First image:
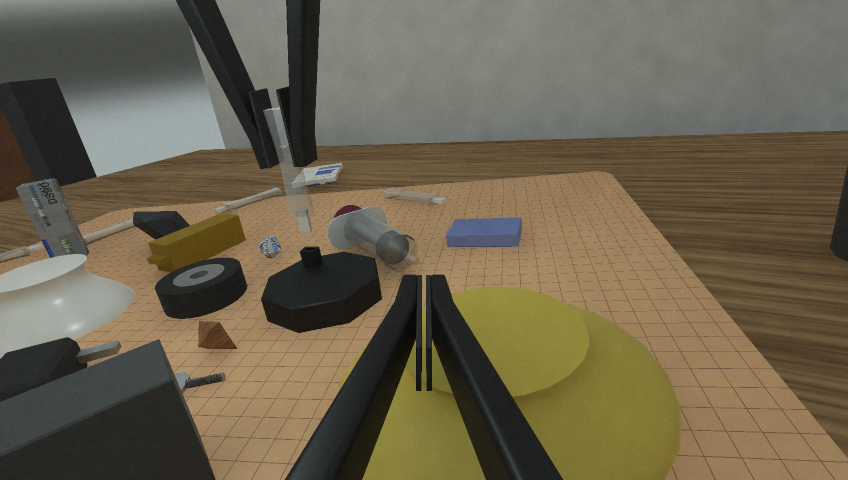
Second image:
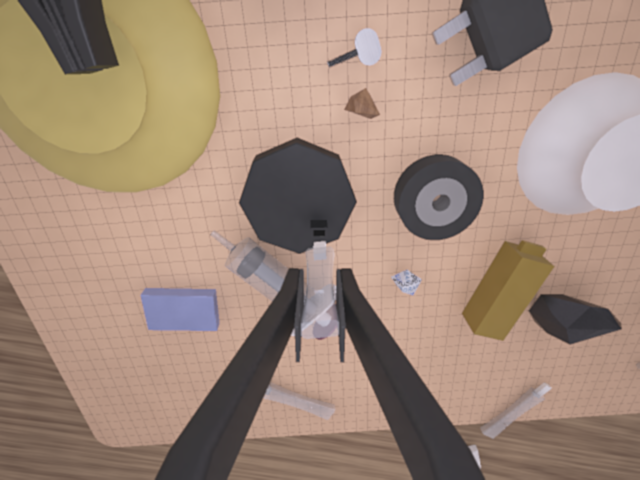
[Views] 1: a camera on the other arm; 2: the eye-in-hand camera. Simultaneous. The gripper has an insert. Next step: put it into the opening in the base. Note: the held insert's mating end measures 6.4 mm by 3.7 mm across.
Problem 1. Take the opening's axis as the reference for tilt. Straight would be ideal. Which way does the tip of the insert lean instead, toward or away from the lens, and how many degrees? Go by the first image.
Away from the lens, 2°
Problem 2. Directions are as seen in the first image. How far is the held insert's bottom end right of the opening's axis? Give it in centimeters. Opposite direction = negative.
0.1
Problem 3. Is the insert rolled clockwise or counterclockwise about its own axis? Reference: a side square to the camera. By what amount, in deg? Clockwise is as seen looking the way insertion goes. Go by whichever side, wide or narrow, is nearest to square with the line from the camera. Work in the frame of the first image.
Unclear from this view: probably between 34 deg clockwise and 8 deg counterclockwise. I'd look again from closer, or from another side.
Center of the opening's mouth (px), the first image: (309, 248)
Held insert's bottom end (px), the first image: (306, 231)
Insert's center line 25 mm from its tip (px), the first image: (297, 191)
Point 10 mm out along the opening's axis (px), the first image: (305, 233)
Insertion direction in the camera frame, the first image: [0.13, 0.92, 0.38]
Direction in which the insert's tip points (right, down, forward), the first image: [0.11, 0.90, 0.41]
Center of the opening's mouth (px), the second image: (319, 233)
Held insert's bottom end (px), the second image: (320, 244)
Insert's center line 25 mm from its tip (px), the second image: (320, 267)
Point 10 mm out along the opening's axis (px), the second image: (319, 241)
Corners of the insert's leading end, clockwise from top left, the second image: (313, 242), (325, 241), (326, 247), (314, 248)
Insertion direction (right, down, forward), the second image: [-0.03, -0.46, 0.89]
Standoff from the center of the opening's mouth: 1.0 cm
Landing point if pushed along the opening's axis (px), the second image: (319, 236)
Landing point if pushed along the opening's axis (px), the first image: (310, 247)
